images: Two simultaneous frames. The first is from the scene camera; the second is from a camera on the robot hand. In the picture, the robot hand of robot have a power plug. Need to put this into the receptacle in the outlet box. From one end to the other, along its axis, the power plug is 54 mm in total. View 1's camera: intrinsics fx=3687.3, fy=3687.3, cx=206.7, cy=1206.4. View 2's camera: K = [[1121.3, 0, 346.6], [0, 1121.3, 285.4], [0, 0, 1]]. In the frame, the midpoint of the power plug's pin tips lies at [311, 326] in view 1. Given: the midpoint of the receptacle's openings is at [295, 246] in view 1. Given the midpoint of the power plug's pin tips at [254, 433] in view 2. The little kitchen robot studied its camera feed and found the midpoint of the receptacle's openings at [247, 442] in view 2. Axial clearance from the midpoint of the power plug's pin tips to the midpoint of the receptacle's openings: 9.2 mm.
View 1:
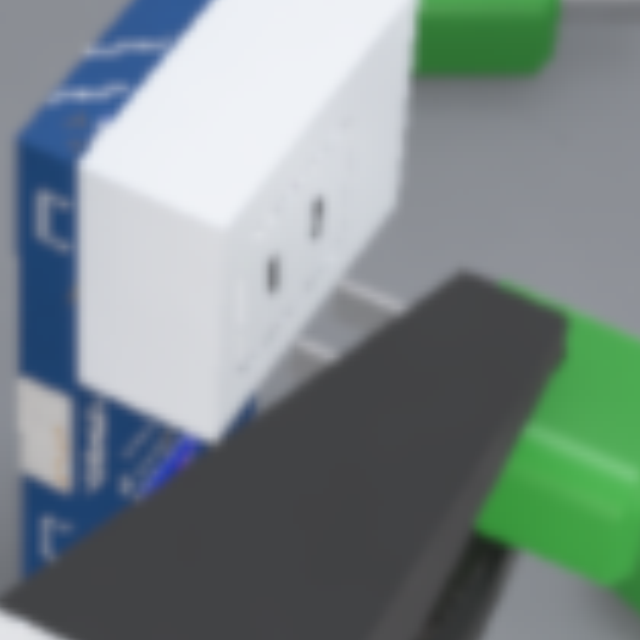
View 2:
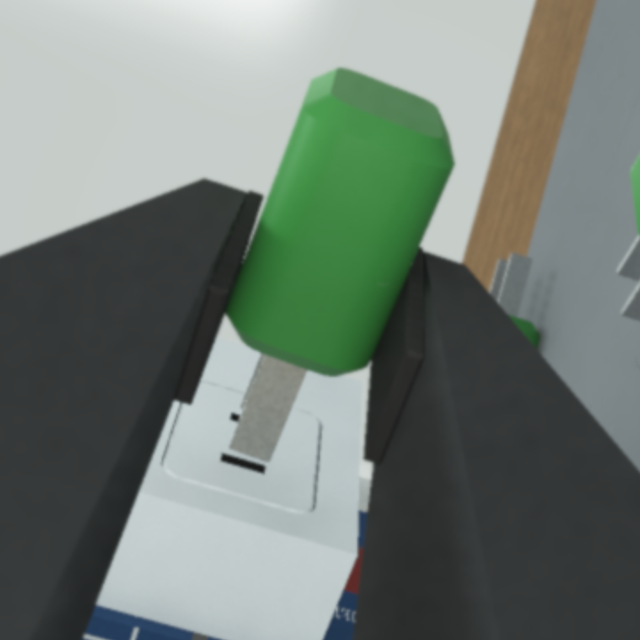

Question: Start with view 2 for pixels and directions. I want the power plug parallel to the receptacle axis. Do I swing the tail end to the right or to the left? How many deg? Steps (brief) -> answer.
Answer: Tip at [254, 433]
50 mm back along its center line: [376, 127]
If it were straight, that would be at [360, 126]
The difference has a component of 15.3 px to the right
At about 7.48 px/mm, that's 15.3 / 7.48 = 2.0 mm
Its tail end leans asin(2.0 / 50) = 2° that way, so its tip points to the left
Answer: Left, 2°

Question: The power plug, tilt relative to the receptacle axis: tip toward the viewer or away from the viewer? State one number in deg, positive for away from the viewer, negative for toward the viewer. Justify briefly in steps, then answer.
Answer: If it were straight, the power plug would be seen about 59° from end-on
It's seen about 61° from end-on
Its tail end leans 61 - 59 = 2° away from the viewer, so its tip points toward the viewer
Answer: -2

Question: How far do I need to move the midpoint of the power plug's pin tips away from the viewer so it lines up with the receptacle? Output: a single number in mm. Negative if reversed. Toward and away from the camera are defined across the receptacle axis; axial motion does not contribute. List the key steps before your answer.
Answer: View 2: tip at [254, 433], receptacle at [247, 442]
View 1: tip at [311, 326], receptacle at [295, 246]
Let g be the gap along the axis, d the offset away from view 2's camera, and s the offset to the right in view 2
s ≈ 0.6 mm
In view 2 it looks 1.5 mm out along the axis: 0.85 g + 0.53 d = 1.5
In view 1 it looks 8.7 mm across the axis (down is positive): -0.69 d + 0.72 s = 8.7
Solving: g = 9.2 mm, d = -12.0 mm
Answer: 12.0
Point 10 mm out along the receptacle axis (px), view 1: [359, 274]
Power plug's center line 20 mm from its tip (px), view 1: [445, 384]
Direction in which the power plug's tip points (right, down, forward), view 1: [-0.89, -0.43, 0.17]
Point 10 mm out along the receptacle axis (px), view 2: [265, 391]
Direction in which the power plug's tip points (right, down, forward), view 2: [-0.36, 0.87, 0.34]
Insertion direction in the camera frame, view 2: [-0.32, 0.87, 0.39]
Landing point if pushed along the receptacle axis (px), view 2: [236, 482]
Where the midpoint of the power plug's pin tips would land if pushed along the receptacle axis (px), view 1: [252, 299]

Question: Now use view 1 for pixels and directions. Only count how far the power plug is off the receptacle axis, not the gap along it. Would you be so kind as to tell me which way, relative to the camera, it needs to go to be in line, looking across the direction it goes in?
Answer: Away from the camera

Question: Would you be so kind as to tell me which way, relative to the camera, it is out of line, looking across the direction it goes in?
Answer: Toward the camera

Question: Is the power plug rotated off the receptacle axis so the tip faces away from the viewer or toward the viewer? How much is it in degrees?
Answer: Toward, 4°

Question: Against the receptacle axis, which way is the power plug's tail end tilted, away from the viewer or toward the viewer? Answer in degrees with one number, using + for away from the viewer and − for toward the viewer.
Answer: 4
